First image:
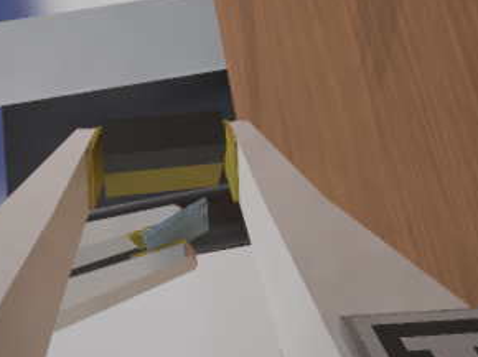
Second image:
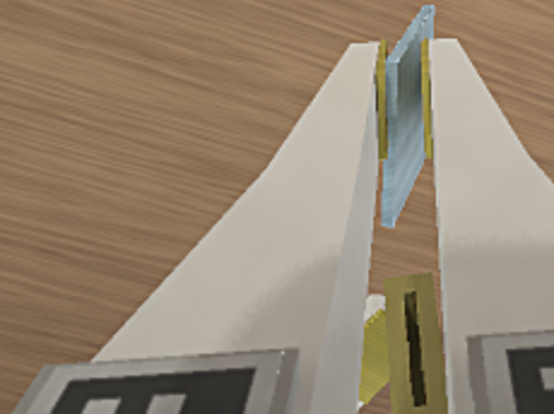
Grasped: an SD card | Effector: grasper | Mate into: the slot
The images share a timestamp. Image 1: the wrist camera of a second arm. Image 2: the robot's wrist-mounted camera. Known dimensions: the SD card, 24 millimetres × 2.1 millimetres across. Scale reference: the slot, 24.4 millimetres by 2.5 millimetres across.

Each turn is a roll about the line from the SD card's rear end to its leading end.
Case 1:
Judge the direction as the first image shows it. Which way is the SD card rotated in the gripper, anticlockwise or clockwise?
Anticlockwise

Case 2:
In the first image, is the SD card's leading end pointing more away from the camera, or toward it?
Toward
